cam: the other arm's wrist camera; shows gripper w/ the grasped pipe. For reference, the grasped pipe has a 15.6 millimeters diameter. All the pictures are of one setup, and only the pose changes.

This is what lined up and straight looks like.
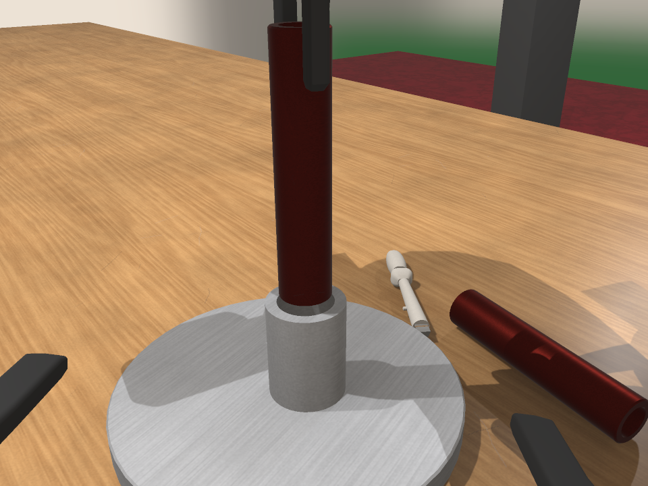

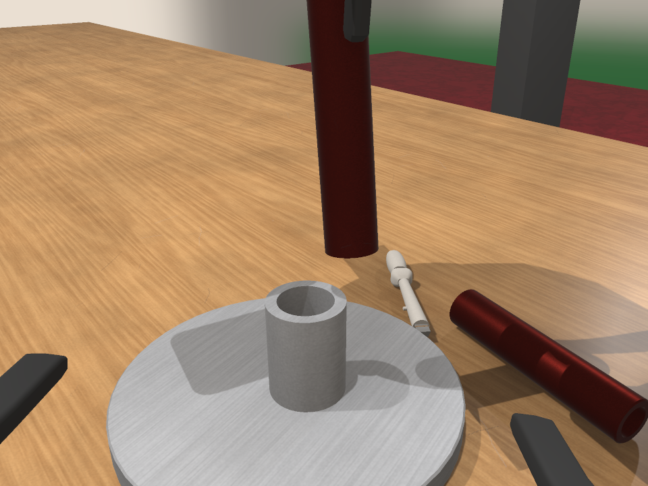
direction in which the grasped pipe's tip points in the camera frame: [0.07, 0.95, 0.29]

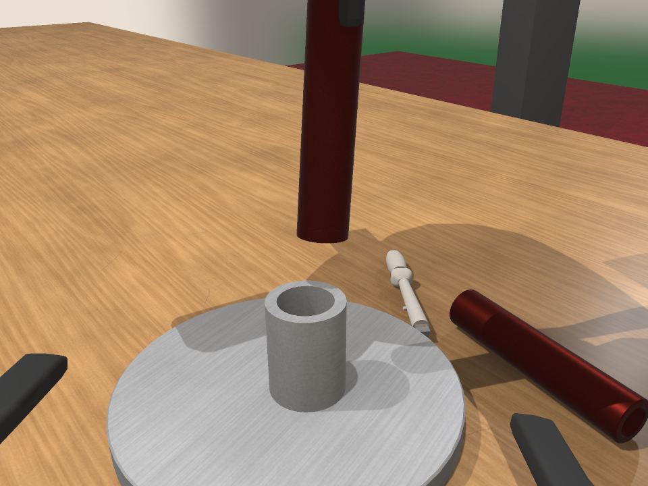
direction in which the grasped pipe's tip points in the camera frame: [-0.06, 0.96, 0.29]

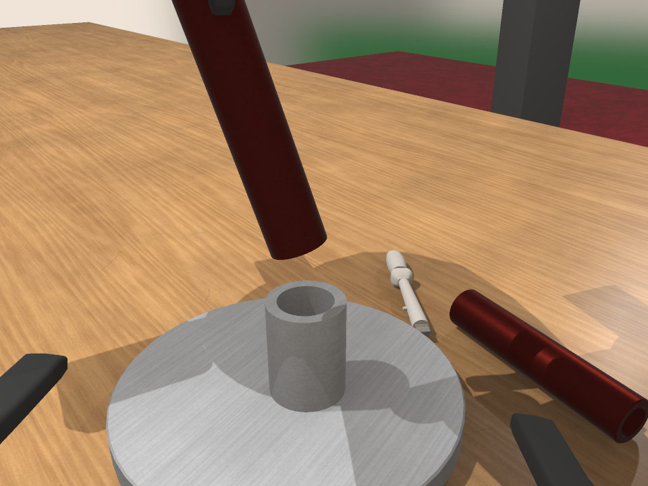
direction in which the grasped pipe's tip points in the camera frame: [0.31, 0.89, 0.33]

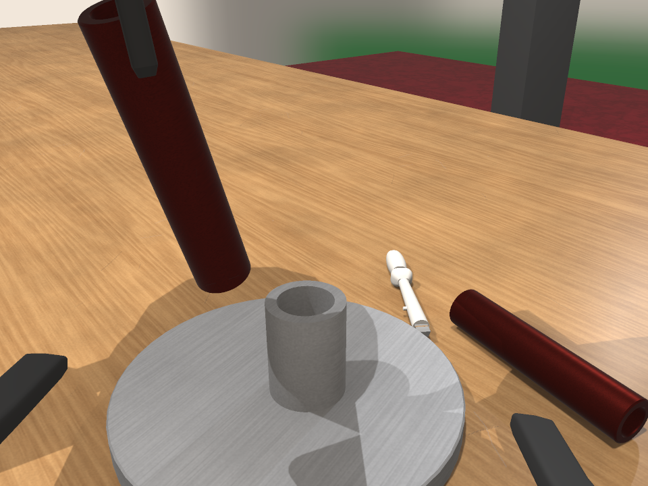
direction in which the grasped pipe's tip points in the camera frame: [0.17, 0.73, 0.66]

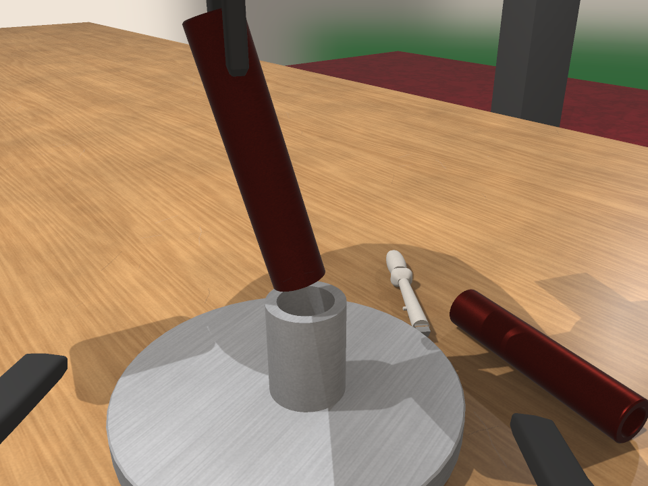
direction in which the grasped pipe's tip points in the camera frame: [0.28, 0.91, 0.32]

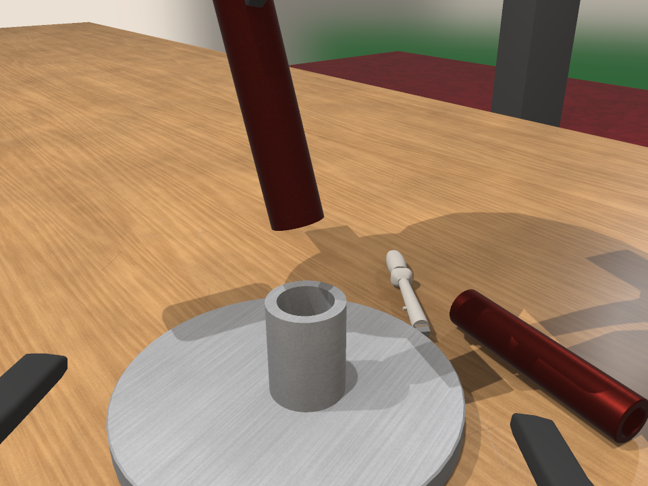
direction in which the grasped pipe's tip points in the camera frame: [0.22, 0.94, 0.25]

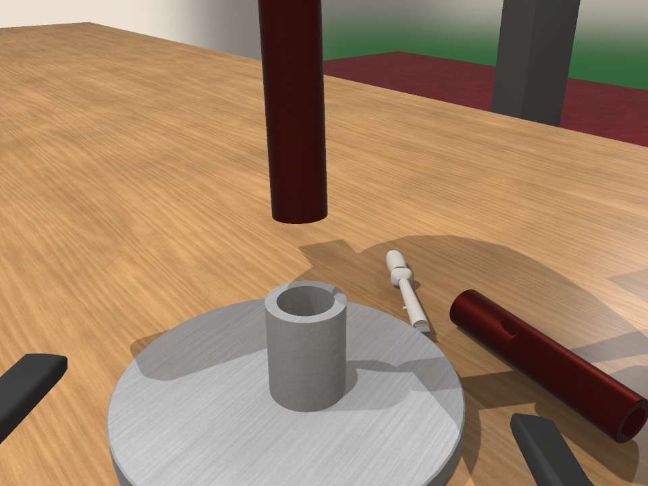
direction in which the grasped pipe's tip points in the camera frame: [0.03, 0.93, 0.36]
